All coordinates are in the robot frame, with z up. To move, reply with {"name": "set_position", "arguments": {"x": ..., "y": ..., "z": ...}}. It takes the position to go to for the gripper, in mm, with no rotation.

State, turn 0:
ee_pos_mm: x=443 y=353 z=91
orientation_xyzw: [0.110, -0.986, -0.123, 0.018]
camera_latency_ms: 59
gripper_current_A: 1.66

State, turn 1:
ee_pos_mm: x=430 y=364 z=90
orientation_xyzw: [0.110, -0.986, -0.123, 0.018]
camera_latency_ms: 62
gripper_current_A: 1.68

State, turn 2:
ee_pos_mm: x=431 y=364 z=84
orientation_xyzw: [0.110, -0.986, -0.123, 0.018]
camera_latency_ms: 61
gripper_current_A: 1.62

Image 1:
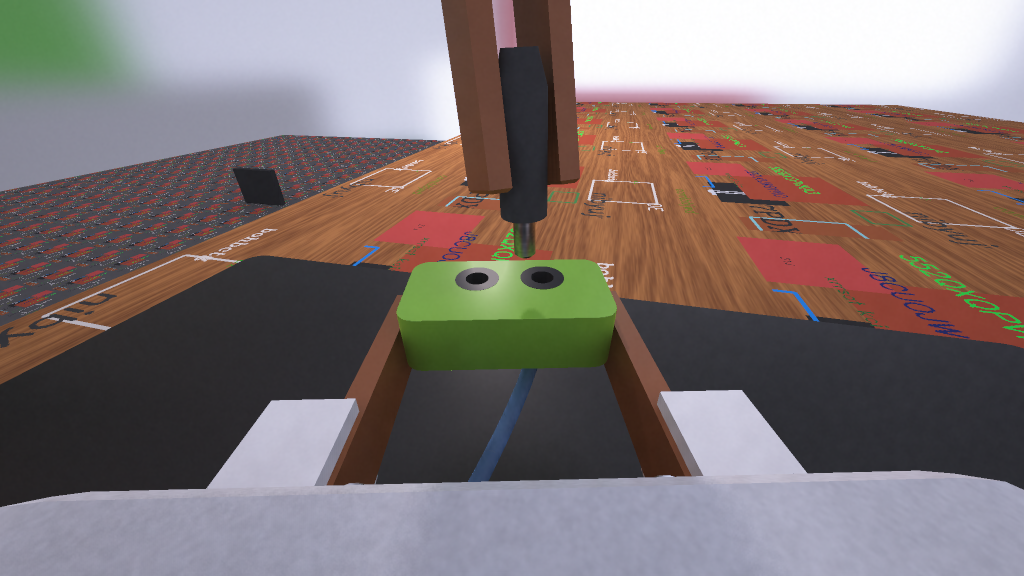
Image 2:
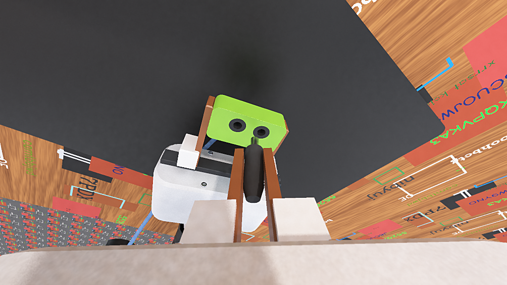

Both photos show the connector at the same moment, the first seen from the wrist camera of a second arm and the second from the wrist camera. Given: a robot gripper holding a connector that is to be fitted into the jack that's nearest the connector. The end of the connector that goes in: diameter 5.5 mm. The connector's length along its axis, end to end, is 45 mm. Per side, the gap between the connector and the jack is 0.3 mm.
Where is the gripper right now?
x=431 y=364 z=84
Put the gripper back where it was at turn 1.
{"name": "set_position", "arguments": {"x": 430, "y": 364, "z": 90}}
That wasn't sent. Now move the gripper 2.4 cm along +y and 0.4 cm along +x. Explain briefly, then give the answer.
Now at x=431 y=364 z=84
Move by x=4 y=24 z=0
x: 431 + 4 = 435
y: 364 + 24 = 388
z: 84 + 0 = 84
Answer: {"name": "set_position", "arguments": {"x": 435, "y": 388, "z": 84}}
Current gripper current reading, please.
1.62 A
